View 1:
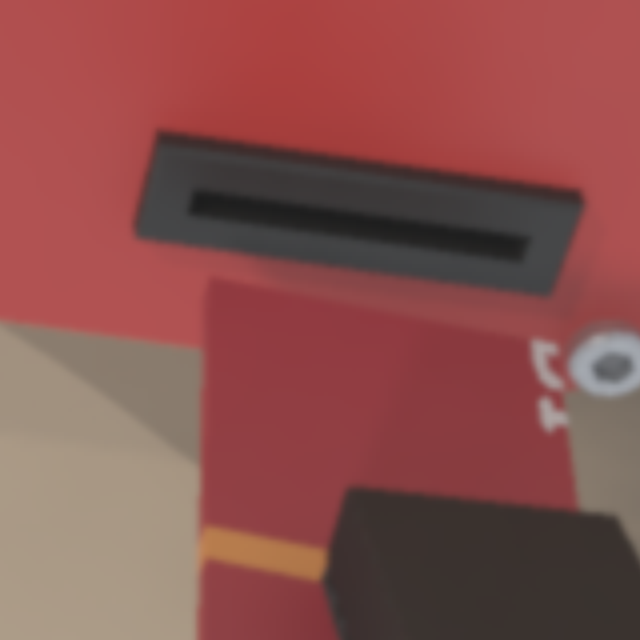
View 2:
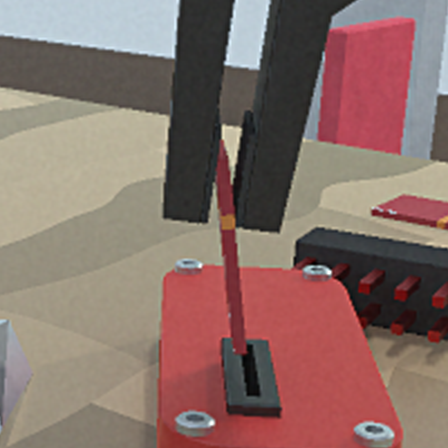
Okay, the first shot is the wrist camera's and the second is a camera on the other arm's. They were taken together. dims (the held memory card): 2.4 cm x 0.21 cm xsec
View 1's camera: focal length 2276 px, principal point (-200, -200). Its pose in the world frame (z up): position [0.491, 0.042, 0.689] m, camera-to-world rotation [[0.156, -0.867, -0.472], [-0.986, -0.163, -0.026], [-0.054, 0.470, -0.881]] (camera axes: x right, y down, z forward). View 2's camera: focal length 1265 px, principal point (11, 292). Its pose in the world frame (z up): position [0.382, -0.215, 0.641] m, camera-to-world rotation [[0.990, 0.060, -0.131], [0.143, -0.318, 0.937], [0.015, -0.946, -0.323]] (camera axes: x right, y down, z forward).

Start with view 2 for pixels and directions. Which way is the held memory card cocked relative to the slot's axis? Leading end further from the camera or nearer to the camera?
nearer
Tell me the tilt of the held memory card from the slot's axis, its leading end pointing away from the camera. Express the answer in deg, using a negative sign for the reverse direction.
-4
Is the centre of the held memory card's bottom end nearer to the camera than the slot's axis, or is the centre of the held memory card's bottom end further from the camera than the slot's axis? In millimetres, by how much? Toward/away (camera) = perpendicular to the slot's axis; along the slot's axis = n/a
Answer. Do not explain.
1.2 mm nearer
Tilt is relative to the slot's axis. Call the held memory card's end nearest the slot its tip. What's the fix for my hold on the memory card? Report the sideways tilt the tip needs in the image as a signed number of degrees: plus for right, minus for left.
-9°
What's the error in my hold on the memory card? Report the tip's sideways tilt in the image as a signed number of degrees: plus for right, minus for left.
9°
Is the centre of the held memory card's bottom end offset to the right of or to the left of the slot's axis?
left
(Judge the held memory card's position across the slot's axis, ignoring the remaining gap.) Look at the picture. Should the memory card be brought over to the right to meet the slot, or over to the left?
right
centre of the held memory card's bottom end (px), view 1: (377, 318)
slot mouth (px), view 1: (358, 226)
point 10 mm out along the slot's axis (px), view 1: (382, 320)
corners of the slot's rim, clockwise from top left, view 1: (193, 188), (532, 236), (522, 263), (186, 215)
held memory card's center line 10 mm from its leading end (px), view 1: (385, 435)
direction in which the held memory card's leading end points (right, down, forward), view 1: [0.15, -0.59, 0.80]
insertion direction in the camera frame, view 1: [0.05, -0.47, 0.88]
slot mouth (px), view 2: (249, 368)
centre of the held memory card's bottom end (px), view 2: (237, 334)
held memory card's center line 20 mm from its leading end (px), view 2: (226, 219)
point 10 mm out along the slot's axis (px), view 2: (254, 314)
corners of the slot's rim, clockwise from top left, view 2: (239, 343), (252, 344), (261, 397), (246, 396)
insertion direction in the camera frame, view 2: [-0.02, 0.95, 0.32]
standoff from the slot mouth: 6.5 mm
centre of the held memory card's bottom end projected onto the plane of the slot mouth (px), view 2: (234, 369)
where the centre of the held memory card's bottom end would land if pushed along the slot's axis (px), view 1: (362, 257)
